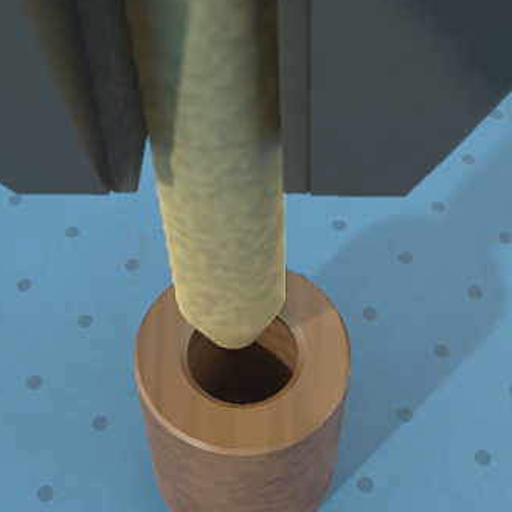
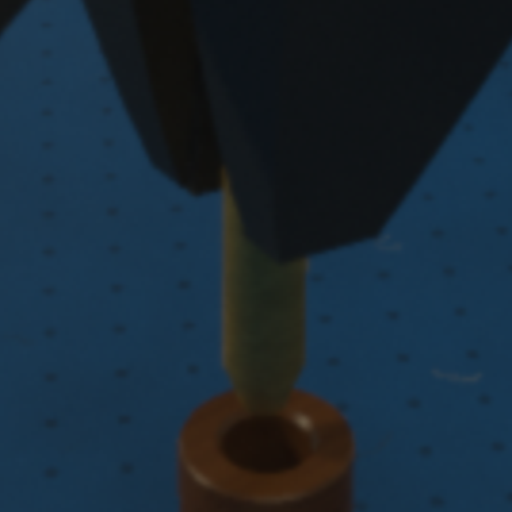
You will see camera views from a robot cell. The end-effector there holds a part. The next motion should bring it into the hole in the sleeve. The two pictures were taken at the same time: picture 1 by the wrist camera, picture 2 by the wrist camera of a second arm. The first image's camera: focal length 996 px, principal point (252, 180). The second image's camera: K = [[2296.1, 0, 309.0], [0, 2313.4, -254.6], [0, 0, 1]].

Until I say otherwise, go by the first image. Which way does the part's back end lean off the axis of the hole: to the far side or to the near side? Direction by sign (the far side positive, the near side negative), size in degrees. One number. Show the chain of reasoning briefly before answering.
Tip at (234, 323)
30 mm back along its center line: (210, 75)
If it were straight, that would be at (226, 80)
The difference has a component of 5.6 px to the far side
At about 11.55 px/mm, that's 5.6 / 11.55 = 0.5 mm
Its back end leans asin(0.5 / 30) = 1° that way, so its tip points to the near side
So: 1
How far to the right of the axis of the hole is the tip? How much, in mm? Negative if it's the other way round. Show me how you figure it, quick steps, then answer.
Tip at (234, 323), hole at (242, 349)
Gap along the axis ≈ 4.4 mm
Pushed straight in, it lands at (234, 348)
Its miss has a component of 7.7 px left
Scale that way ≈ 11.19 px/mm
Offset = 7.7 / 11.19 = 0.7 mm
So: -0.7
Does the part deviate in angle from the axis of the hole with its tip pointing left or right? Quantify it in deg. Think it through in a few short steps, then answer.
Tip at (234, 323)
30 mm back along its center line: (210, 75)
If it were straight, that would be at (226, 80)
The difference has a component of 15.8 px left
At about 16.02 px/mm, that's 15.8 / 16.02 = 1.0 mm
Its back end leans asin(1.0 / 30) = 2° that way, so its tip points right
So: 2° right
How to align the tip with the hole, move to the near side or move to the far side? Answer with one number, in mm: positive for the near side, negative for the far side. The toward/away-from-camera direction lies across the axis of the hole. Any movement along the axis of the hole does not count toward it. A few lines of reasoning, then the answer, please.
The first image: tip at (234, 323), hole at (242, 349)
The second image: tip at (263, 402), hole at (266, 438)
Let g be the gap along the axis, d the offset away from the first image's camera, and s the offset to the right in the first image
s ≈ -0.7 mm
In the first image it looks 2.2 mm out along the axis: 0.48 g + 0.88 d + 0.01 s = 2.2
In the second image it looks 3.8 mm out along the axis: 0.78 g + 0.4 d - 0.48 s = 3.8
Solving: g = 4.4 mm, d = 0.1 mm
So: 0.1
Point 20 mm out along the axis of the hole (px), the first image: (240, 217)
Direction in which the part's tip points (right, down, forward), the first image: [0.03, 0.63, 0.78]
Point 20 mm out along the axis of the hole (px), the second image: (269, 286)
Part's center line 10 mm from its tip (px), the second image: (264, 324)
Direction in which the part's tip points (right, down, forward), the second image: [-0.01, 0.94, 0.35]
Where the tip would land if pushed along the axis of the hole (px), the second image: (263, 435)
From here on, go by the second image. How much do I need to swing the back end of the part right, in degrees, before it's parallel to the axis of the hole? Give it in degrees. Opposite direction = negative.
0
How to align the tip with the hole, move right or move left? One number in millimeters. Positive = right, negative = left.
0.4
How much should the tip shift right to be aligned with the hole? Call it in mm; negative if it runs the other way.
0.4
